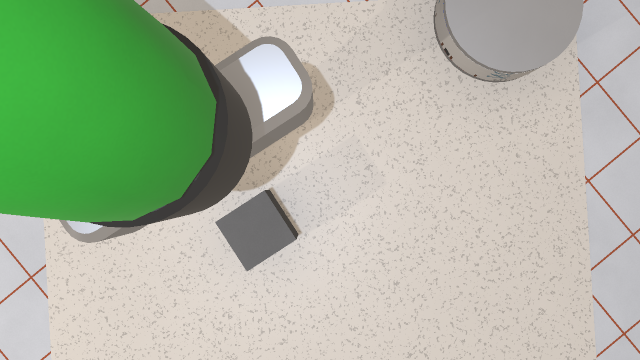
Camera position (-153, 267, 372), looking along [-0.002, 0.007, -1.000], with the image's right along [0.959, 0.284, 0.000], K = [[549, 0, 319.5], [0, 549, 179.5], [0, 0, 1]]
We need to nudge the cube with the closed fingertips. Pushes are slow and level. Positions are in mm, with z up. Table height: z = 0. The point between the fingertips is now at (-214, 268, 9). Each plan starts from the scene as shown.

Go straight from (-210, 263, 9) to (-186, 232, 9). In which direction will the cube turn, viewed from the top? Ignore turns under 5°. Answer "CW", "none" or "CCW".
none

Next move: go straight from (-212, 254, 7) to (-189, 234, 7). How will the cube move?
It slides along with almost no turn.

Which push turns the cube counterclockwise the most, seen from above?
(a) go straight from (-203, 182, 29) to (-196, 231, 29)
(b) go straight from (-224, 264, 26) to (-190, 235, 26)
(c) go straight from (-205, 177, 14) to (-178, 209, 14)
(c)

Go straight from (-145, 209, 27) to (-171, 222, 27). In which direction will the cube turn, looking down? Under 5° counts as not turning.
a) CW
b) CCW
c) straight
c

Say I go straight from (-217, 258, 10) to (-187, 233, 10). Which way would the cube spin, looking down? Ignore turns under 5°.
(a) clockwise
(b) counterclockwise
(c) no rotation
c
